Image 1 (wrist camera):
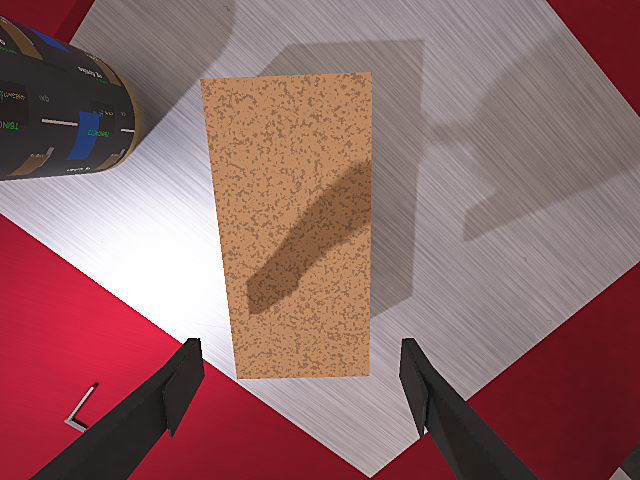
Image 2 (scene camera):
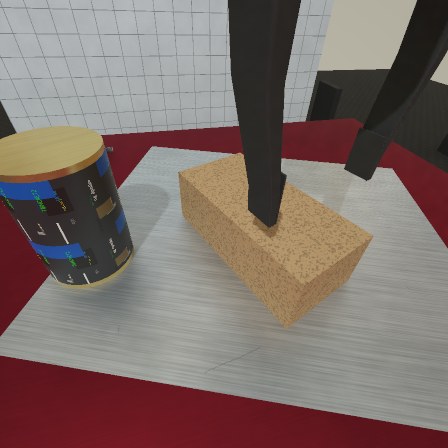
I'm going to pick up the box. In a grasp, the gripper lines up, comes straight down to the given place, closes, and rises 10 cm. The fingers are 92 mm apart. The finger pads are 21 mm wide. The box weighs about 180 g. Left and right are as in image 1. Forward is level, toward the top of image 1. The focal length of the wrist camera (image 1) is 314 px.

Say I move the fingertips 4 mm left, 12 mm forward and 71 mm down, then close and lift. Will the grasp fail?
No.

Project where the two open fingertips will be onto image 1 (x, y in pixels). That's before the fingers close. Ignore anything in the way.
(233, 275) and (369, 275)

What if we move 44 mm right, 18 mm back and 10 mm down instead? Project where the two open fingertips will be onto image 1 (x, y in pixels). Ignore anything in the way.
(300, 374) and (480, 375)

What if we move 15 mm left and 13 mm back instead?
(174, 380) and (367, 381)

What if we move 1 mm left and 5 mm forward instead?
(199, 347) and (398, 347)

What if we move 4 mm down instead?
(206, 351) and (398, 351)

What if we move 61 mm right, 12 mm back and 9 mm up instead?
(333, 393) and (541, 394)

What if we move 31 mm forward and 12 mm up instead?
(184, 308) and (412, 309)

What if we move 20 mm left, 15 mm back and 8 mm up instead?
(155, 395) and (357, 396)
